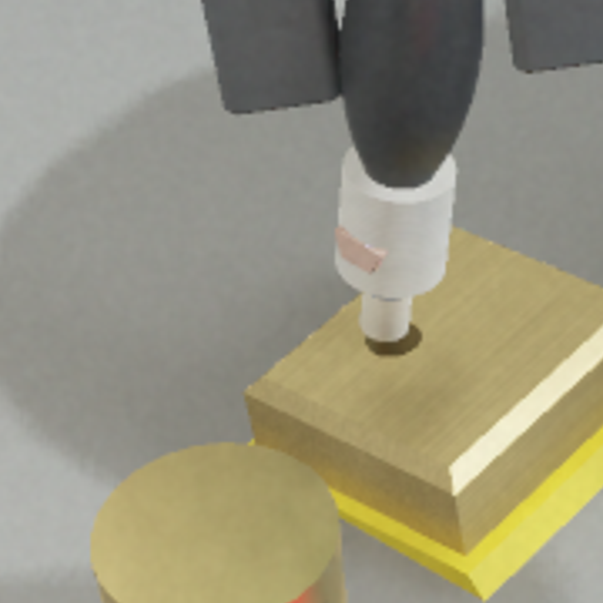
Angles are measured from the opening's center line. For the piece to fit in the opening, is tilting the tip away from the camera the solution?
No

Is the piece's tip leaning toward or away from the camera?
It's leaning away from the camera.

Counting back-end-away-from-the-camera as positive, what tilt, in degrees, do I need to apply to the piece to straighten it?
2 degrees

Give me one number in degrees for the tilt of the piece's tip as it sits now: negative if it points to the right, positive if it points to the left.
+12°

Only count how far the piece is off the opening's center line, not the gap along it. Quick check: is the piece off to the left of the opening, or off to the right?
It's off to the left.

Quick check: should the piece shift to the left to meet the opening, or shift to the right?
It should shift to the right.

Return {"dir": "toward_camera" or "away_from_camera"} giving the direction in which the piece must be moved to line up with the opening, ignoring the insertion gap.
{"dir": "toward_camera"}

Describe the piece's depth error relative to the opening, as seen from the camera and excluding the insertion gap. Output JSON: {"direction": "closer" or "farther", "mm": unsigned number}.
{"direction": "farther", "mm": 1.1}

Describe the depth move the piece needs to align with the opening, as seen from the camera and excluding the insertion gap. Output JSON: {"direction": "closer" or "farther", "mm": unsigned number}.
{"direction": "closer", "mm": 1.1}
